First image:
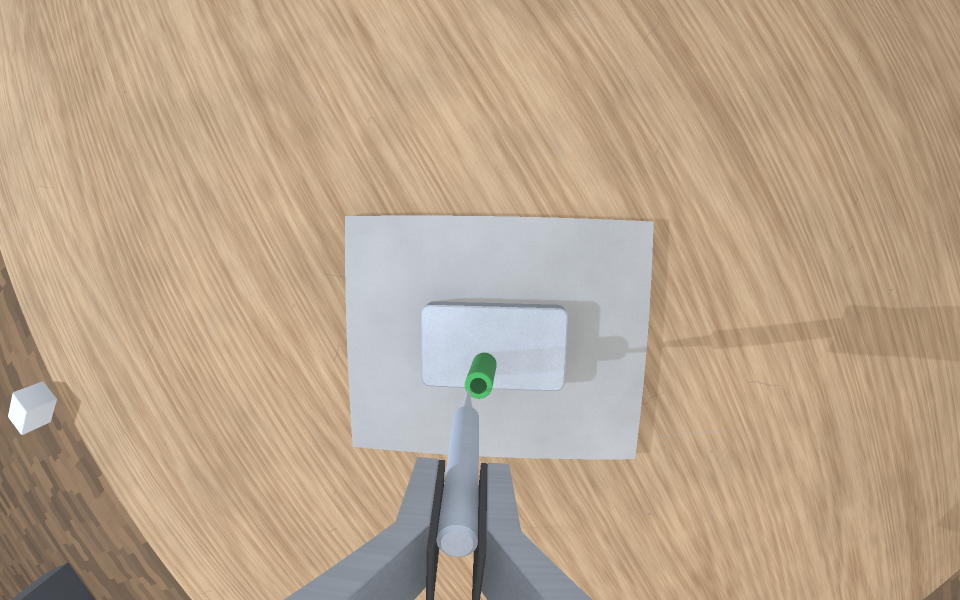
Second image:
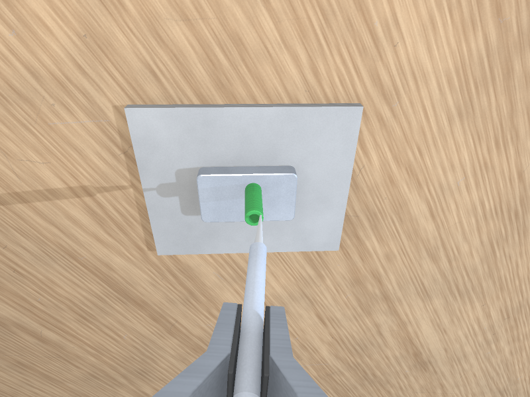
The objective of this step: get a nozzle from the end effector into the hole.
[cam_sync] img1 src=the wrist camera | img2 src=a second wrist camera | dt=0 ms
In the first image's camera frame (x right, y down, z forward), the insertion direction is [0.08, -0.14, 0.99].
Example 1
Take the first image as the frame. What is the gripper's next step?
Tilt the nozzle's back end 4.5 degrees to the left, pivoting on its tip. Move the nozzle 3.3 mm to the right and 3.4 mm nearer to the camera. Then push it straight in.
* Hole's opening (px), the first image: (478, 385)
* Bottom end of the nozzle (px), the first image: (468, 391)
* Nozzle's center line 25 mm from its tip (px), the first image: (466, 412)
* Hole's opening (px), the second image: (254, 218)
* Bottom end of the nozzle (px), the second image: (260, 215)
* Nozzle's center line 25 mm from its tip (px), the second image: (258, 242)
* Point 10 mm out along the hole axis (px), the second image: (254, 228)
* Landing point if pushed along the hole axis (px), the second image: (260, 215)
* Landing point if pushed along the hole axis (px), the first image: (468, 390)
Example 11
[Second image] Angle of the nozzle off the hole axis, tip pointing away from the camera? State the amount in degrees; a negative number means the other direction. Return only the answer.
+0.3
